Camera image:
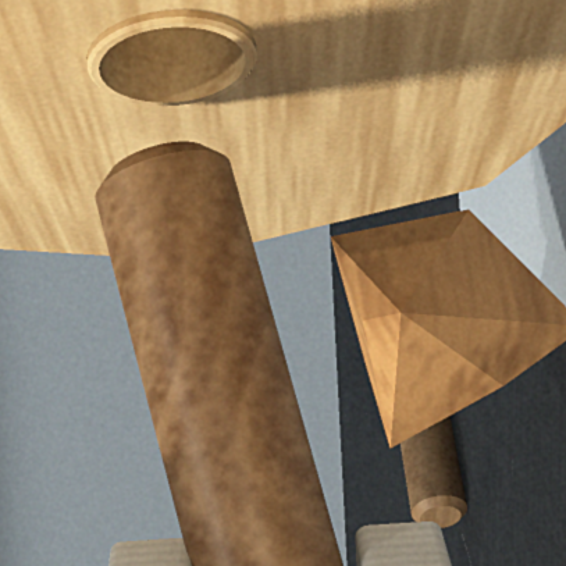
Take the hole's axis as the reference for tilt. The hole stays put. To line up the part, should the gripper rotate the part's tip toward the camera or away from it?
Rotate the tip 4° away from the camera.
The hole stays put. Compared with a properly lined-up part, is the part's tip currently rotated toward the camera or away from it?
The tip is rotated 4° toward the camera.
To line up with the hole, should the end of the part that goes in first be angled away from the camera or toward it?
away
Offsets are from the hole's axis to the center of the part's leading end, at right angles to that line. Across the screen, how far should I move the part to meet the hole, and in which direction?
2.1 mm to the right
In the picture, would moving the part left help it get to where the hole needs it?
No
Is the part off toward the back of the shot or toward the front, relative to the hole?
Toward the back
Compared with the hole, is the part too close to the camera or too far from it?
Too far
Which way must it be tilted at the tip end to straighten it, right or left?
right
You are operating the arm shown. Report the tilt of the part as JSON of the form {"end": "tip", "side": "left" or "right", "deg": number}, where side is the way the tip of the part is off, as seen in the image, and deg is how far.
{"end": "tip", "side": "left", "deg": 11}
